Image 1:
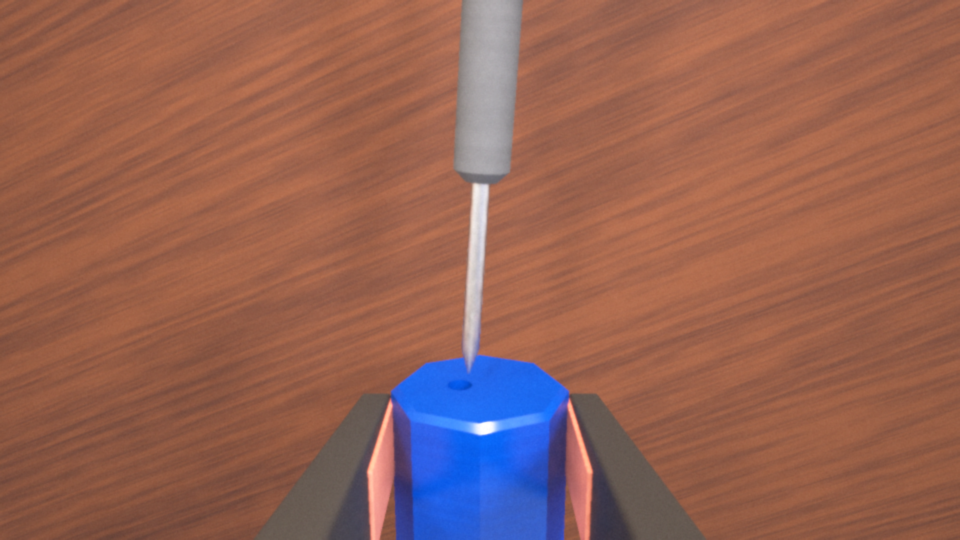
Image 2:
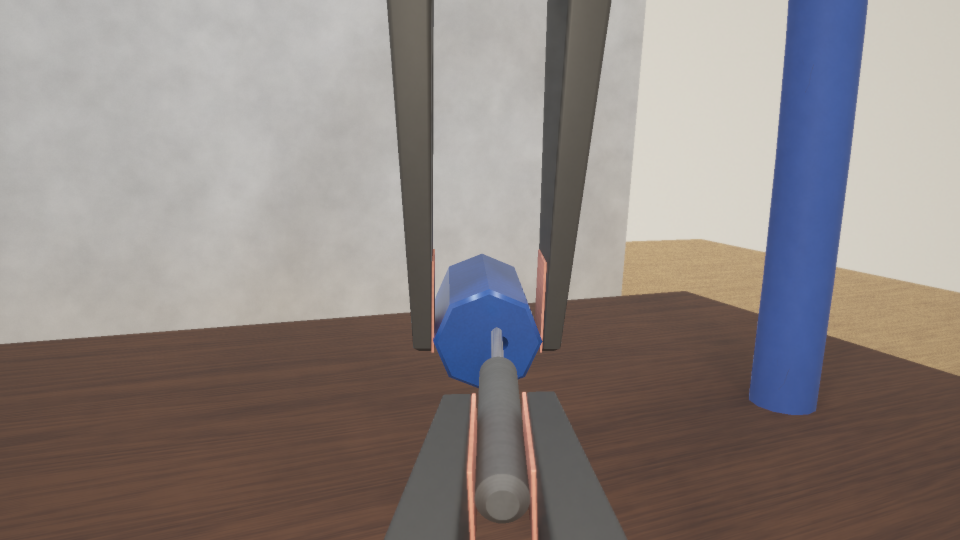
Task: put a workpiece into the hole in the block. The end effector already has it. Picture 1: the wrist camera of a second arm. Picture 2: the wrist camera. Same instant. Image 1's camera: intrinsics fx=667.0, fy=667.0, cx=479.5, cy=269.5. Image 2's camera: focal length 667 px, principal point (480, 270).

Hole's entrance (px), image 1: (459, 385)
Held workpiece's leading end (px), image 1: (468, 373)
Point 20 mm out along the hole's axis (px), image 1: (459, 290)
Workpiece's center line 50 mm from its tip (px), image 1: (485, 102)
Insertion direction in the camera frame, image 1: [0.00, 0.97, 0.25]
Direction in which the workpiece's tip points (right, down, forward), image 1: [-0.06, 0.96, 0.29]
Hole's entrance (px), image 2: (500, 343)
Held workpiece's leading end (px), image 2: (496, 327)
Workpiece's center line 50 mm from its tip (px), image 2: (498, 392)
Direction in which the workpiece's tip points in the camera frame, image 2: [0.01, -0.23, 0.97]
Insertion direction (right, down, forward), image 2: [-0.05, -0.27, 0.96]
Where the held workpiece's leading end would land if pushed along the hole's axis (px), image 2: (495, 321)
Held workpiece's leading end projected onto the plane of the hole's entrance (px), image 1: (468, 401)
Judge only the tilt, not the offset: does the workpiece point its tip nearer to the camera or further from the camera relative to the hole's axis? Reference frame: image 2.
Further
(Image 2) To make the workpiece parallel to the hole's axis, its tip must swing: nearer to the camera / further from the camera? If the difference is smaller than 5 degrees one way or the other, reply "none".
none
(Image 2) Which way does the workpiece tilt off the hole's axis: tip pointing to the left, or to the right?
Right
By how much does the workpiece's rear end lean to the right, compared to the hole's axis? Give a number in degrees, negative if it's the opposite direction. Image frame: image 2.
-3
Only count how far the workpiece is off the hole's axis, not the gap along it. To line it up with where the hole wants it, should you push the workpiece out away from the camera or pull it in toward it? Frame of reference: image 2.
Push out
